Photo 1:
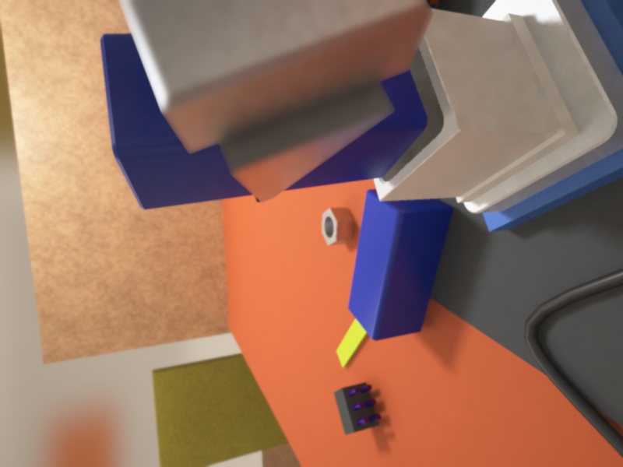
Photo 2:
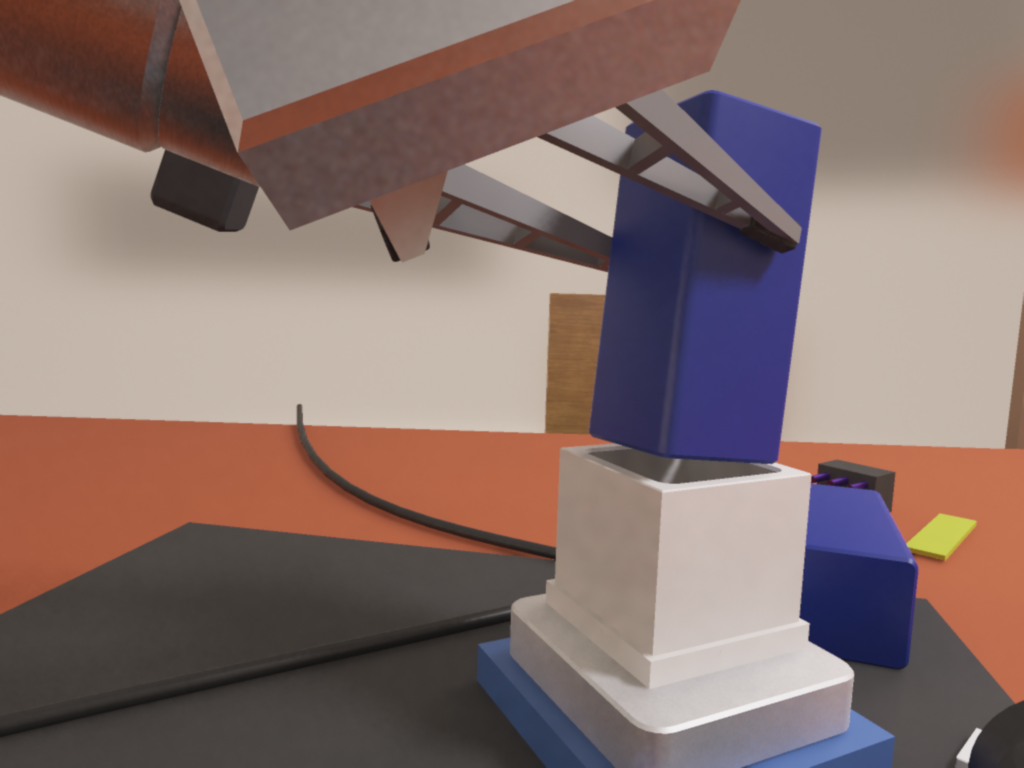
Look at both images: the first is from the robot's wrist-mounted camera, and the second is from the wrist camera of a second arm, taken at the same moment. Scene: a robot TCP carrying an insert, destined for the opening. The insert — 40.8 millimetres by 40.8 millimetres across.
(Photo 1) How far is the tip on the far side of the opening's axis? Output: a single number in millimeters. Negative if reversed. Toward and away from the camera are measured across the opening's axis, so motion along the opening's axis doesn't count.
-0.2
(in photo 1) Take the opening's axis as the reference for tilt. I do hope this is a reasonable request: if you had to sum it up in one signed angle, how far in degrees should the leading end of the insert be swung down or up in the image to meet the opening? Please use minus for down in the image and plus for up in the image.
-6°
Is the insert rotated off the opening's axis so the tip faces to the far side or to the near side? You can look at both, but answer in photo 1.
Near side
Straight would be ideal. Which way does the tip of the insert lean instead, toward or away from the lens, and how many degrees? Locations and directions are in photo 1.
Toward the lens, 4°
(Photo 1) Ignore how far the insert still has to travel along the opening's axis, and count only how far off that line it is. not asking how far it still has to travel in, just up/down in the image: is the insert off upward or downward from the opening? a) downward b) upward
b
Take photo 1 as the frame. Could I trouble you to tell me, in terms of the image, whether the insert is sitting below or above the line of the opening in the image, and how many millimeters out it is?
Above, 1.4 mm
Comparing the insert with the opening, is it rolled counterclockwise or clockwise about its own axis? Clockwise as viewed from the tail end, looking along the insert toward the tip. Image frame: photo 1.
Clockwise
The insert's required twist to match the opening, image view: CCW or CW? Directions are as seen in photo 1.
CCW
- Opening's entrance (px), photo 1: [394, 113]
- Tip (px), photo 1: [388, 109]
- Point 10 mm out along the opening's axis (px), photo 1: [372, 112]
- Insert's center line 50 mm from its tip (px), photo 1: [259, 119]
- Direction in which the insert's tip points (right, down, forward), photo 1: [0.95, -0.16, 0.27]
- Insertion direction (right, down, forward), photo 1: [0.93, -0.07, 0.36]
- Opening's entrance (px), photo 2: [679, 459]
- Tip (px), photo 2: [678, 449]
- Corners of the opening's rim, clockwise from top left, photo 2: [582, 449], [689, 440], [784, 470], [665, 484]
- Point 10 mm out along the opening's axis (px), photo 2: [681, 426]
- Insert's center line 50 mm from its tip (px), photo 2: [700, 278]
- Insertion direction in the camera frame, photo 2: [-0.03, 0.99, 0.13]
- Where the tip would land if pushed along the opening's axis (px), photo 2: [678, 460]
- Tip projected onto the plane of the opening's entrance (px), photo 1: [395, 109]
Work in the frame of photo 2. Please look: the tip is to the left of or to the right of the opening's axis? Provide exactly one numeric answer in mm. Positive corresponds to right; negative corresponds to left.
-0.2
